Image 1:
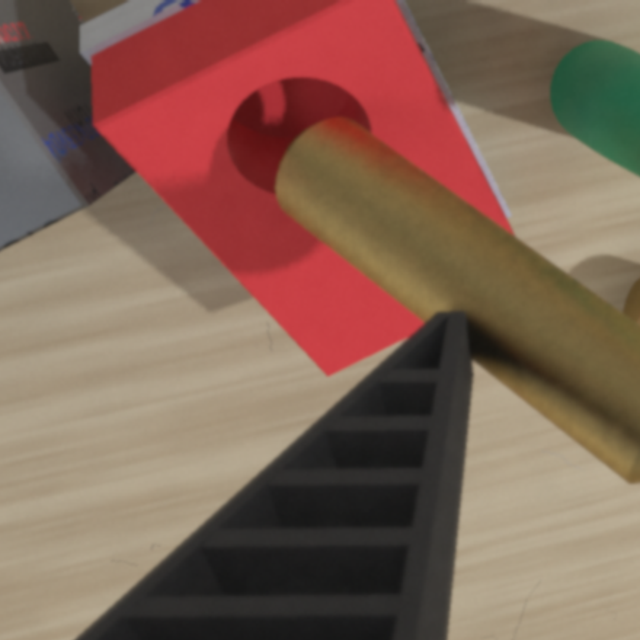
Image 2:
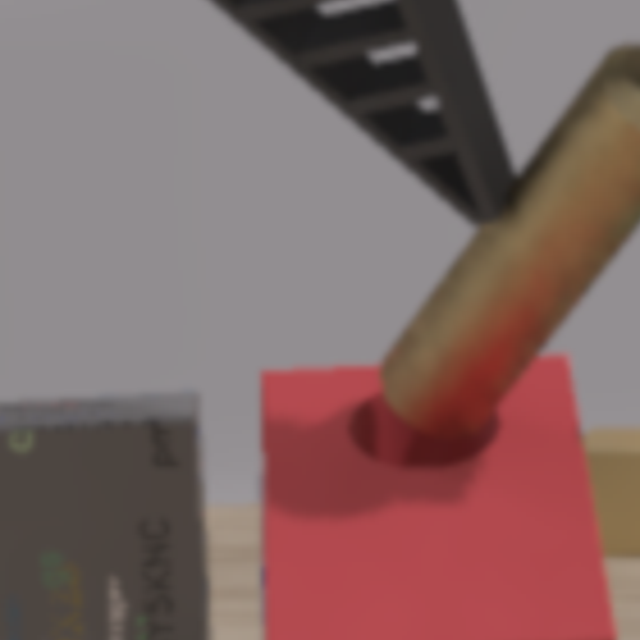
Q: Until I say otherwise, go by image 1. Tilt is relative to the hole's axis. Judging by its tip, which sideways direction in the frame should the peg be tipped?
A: Right
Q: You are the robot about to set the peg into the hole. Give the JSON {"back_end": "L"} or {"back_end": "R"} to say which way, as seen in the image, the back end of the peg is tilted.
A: {"back_end": "R"}
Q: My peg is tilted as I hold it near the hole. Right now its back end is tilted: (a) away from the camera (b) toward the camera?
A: a
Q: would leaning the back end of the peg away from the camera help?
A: no
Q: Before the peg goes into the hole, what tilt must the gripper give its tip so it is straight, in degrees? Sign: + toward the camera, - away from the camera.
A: -9°
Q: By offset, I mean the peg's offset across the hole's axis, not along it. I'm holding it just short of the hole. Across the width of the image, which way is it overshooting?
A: To the right.
